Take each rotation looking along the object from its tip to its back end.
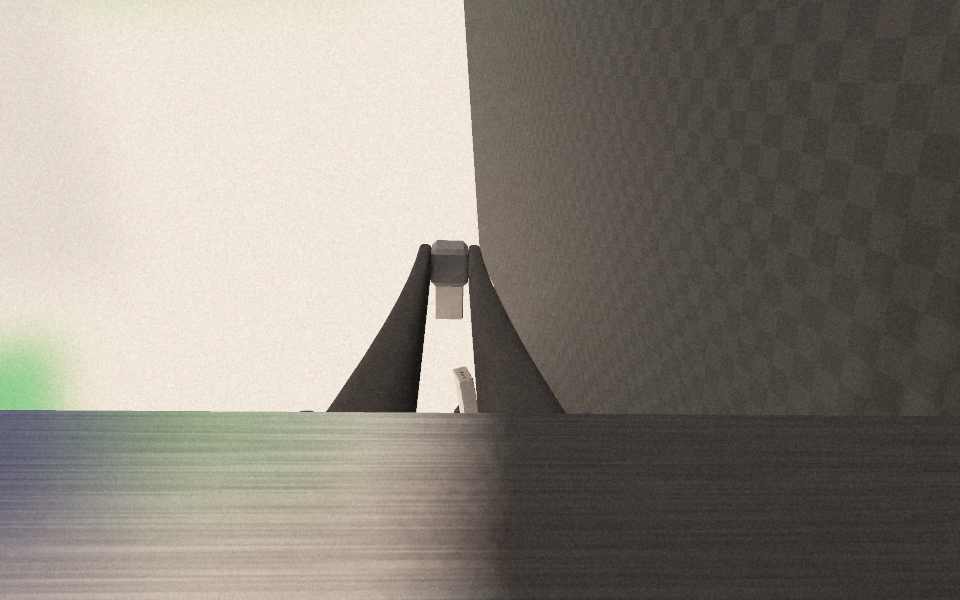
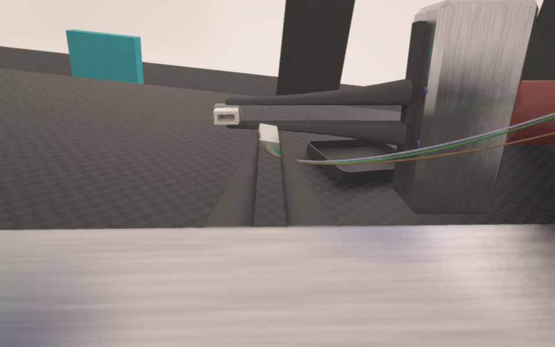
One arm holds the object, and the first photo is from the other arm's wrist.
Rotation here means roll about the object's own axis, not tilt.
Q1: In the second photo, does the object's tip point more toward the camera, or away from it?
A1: Away
